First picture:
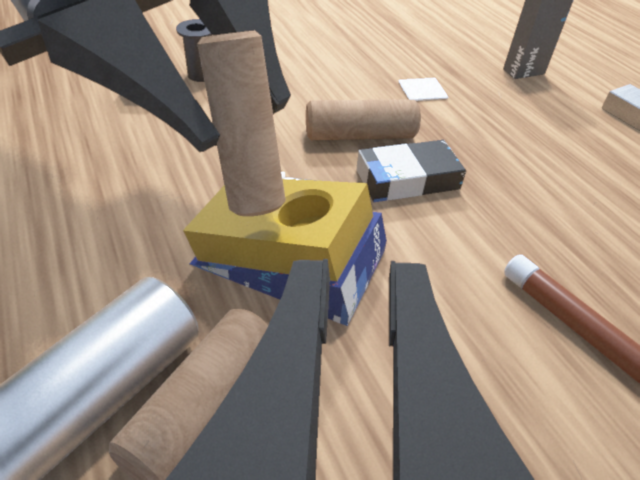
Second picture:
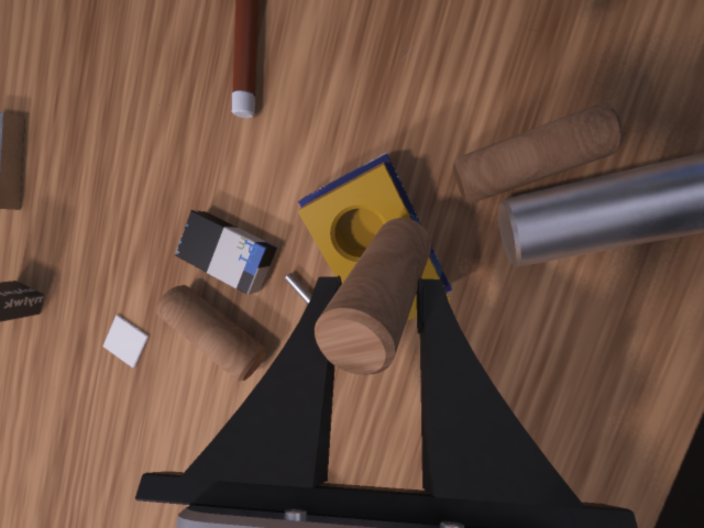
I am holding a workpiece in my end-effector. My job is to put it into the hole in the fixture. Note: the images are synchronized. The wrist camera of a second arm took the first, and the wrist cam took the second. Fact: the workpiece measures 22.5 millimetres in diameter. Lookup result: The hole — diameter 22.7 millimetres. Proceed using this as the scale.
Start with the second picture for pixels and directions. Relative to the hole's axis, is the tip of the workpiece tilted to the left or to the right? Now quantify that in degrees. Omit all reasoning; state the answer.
right, 15°

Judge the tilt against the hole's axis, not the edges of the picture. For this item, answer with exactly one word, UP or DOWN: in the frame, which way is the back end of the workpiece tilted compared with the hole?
DOWN

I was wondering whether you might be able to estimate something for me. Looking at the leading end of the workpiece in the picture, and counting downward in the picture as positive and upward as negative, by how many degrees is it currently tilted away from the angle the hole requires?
-10°

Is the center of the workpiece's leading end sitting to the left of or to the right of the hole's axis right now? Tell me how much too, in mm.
right, 19.2 mm

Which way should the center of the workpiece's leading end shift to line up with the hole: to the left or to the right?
left
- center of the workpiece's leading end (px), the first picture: (258, 208)
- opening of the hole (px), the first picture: (302, 207)
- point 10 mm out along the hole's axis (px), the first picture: (296, 187)
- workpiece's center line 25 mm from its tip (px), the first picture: (247, 145)
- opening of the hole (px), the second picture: (359, 234)
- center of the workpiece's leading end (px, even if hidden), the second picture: (404, 241)
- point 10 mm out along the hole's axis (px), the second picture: (357, 240)
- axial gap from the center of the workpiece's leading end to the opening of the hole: 11.4 mm
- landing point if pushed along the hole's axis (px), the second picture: (402, 234)
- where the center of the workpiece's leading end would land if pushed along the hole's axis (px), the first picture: (266, 230)

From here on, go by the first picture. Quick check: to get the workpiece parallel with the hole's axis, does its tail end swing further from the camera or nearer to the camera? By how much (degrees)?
nearer, 15°
